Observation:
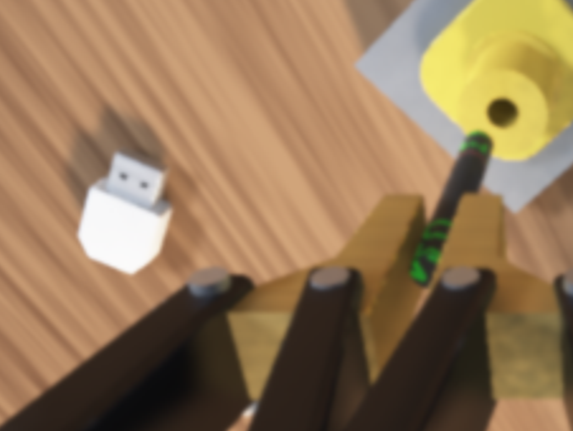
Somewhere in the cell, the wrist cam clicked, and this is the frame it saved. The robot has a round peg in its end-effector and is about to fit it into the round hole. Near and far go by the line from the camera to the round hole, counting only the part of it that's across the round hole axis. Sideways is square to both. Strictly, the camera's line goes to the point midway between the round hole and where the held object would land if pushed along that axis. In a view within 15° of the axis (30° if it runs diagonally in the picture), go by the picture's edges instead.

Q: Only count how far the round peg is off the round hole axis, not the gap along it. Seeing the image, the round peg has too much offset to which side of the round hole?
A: The left
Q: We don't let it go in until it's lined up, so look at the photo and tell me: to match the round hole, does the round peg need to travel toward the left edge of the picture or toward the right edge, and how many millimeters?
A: Toward the right edge, 2.4 mm
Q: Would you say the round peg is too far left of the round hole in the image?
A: Yes
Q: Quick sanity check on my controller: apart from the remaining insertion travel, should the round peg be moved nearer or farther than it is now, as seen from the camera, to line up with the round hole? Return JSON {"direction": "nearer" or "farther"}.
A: {"direction": "nearer"}
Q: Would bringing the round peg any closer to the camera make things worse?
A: No
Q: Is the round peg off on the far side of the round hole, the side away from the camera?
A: Yes
